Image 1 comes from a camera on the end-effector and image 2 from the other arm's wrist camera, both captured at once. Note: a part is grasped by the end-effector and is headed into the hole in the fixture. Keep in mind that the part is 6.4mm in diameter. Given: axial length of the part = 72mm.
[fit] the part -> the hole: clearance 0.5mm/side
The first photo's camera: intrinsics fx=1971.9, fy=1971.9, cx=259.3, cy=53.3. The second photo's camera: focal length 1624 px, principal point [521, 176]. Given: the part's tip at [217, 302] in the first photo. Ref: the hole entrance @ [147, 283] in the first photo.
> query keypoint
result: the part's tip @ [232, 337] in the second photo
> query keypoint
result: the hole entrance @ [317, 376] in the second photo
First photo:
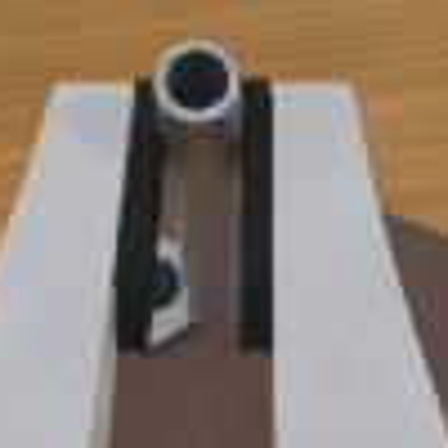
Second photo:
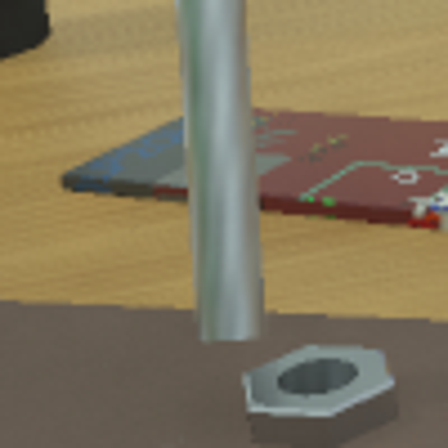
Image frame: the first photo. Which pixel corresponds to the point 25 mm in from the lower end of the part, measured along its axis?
[211, 243]
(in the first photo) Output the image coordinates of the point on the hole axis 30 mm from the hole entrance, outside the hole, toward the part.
[151, 115]
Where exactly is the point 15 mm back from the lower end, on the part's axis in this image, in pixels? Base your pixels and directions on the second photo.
[221, 176]
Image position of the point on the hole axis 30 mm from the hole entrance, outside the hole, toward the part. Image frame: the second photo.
[272, 60]
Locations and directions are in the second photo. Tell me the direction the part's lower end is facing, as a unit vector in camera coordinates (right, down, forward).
[0.07, 1.00, -0.01]
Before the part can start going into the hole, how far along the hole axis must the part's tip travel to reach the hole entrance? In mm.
3 mm
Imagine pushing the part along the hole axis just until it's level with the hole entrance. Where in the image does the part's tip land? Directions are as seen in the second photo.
[236, 367]
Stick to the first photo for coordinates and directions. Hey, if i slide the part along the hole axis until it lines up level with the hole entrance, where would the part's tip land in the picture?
[215, 317]
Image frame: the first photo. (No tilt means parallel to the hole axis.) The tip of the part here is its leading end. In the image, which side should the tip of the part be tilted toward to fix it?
Left
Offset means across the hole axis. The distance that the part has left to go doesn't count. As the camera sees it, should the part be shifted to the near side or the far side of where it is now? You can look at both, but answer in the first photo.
the far side
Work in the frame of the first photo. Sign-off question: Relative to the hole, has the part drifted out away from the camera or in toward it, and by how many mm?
In toward the camera, 4 mm
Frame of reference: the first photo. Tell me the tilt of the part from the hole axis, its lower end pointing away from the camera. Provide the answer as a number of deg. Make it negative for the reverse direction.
19
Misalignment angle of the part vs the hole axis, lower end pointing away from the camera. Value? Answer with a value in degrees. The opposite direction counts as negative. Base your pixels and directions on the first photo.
19
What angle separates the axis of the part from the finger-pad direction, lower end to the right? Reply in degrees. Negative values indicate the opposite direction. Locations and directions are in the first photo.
0
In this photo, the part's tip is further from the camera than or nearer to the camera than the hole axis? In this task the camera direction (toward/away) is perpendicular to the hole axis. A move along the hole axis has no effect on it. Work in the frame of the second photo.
further
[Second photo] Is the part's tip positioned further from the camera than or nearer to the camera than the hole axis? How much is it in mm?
5 mm further
